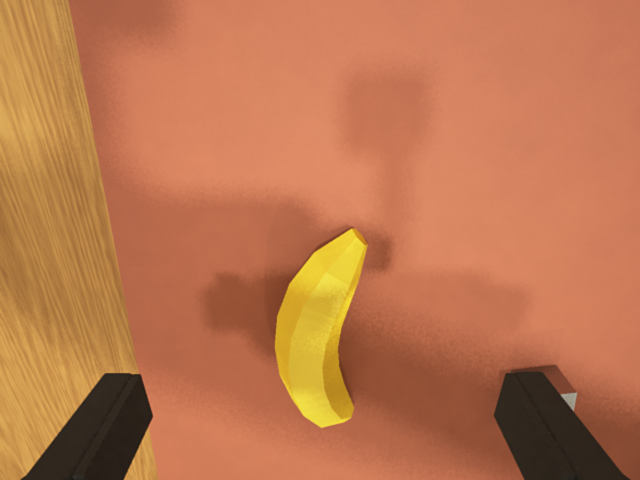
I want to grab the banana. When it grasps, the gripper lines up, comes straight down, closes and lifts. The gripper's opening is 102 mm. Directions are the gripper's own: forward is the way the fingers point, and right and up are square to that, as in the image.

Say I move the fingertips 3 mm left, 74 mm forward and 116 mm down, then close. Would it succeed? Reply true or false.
false

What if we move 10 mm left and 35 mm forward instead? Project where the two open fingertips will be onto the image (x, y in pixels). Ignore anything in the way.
(161, 318) and (433, 317)

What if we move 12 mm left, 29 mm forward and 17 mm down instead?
(156, 366) and (424, 365)

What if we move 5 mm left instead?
(129, 395) and (479, 394)

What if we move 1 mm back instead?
(147, 396) and (499, 395)

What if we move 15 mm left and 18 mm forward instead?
(124, 351) and (429, 350)
